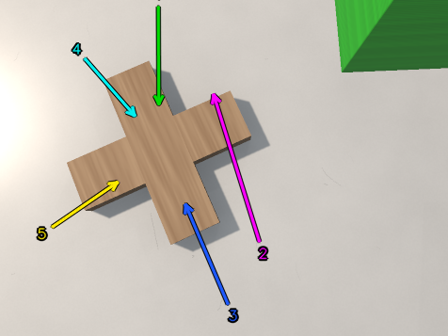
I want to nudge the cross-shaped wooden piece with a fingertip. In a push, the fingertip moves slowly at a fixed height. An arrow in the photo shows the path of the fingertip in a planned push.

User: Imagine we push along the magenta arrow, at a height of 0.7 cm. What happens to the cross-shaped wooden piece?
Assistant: It slides, and turns counterclockwise by about 35° (seen from above).
